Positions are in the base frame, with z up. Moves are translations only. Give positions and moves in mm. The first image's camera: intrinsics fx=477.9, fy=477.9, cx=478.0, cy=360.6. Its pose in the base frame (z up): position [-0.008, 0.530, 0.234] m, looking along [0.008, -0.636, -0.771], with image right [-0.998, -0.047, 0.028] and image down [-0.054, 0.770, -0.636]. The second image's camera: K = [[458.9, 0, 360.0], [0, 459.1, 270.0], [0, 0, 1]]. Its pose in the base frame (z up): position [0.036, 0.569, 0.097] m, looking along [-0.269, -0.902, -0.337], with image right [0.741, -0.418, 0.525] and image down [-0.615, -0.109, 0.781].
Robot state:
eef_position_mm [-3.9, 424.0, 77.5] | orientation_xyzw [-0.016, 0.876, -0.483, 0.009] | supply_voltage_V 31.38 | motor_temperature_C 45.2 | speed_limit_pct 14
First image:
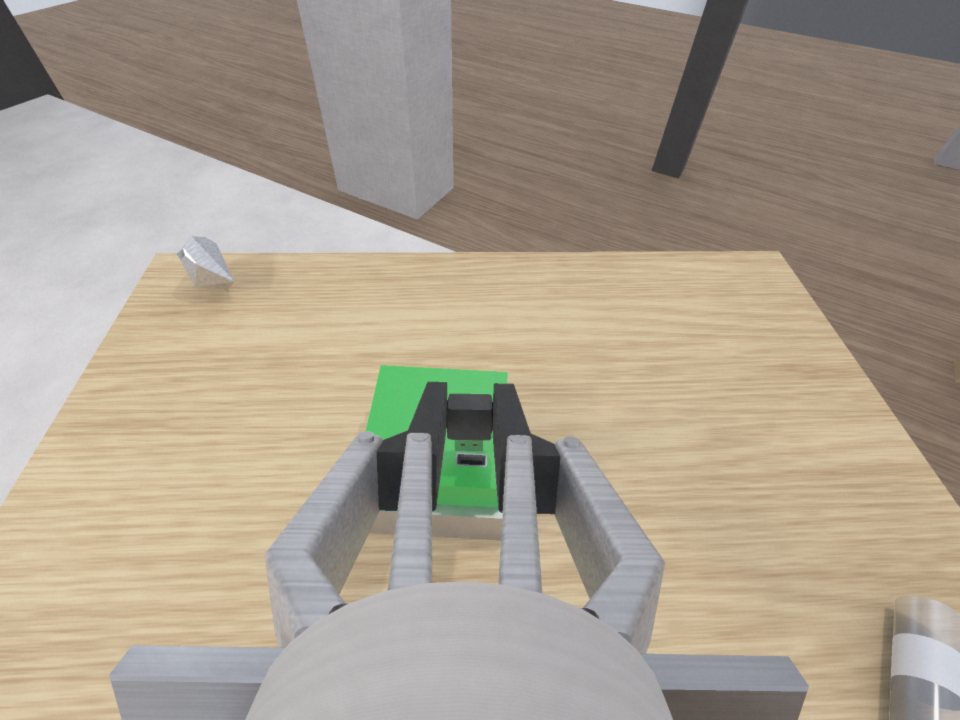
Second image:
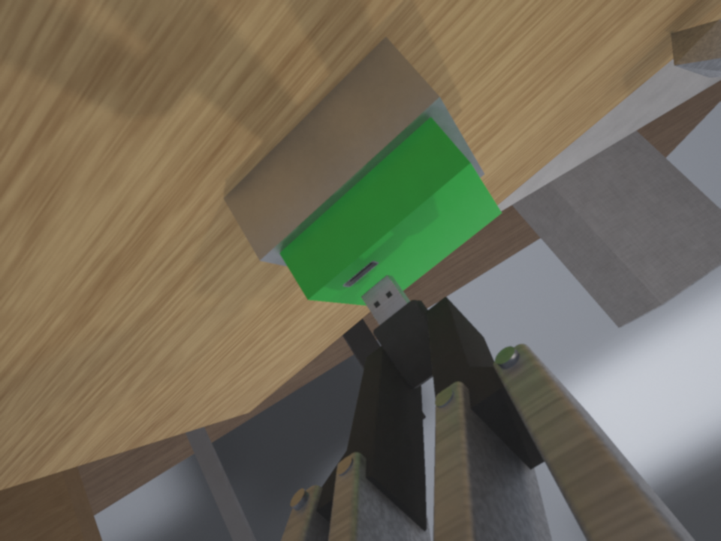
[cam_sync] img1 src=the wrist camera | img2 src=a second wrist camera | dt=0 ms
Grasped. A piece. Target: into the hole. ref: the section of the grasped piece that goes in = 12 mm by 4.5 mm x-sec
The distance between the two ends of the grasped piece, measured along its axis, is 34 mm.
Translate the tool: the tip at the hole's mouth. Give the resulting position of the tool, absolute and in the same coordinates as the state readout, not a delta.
[-5.2, 427.1, 71.9]

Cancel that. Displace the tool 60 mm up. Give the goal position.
[-3.9, 424.0, 137.5]

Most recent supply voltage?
31.38 V
